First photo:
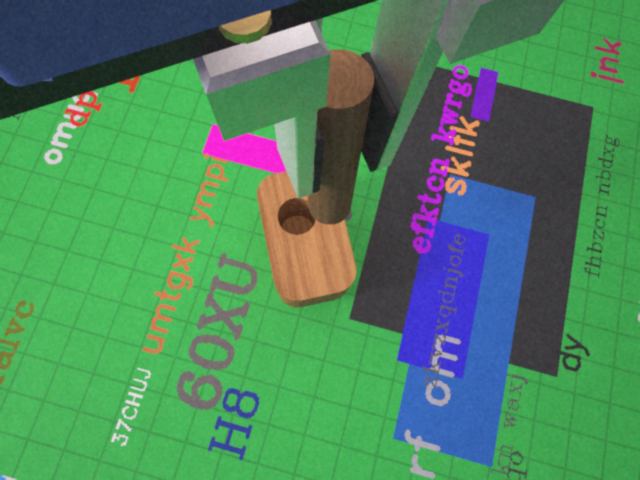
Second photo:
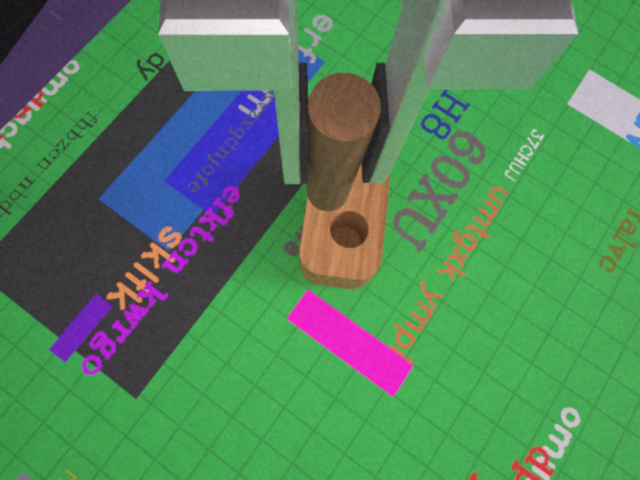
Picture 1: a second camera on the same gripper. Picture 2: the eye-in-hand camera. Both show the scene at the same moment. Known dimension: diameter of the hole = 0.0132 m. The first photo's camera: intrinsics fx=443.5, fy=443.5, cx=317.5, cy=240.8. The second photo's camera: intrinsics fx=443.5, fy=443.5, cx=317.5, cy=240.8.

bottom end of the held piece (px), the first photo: (329, 204)
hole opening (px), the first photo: (296, 216)
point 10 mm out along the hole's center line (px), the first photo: (296, 206)
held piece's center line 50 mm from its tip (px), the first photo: (336, 98)
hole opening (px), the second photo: (349, 229)
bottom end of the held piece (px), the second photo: (327, 190)
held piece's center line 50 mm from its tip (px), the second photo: (341, 120)
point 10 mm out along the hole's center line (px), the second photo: (352, 220)
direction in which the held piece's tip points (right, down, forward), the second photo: [-0.03, 0.15, 0.99]
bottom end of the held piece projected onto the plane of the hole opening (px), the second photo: (324, 211)
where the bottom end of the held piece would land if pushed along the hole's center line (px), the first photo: (326, 224)

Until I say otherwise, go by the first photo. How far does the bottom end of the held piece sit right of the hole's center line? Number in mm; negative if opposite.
10

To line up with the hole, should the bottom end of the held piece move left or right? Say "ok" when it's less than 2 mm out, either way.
left

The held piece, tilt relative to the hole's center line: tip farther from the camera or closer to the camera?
closer

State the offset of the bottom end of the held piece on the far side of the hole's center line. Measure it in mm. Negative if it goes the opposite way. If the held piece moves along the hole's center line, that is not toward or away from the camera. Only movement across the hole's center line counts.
-2

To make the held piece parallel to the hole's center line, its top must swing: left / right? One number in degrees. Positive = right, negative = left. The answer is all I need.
2

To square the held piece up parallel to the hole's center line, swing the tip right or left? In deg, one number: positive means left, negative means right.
2
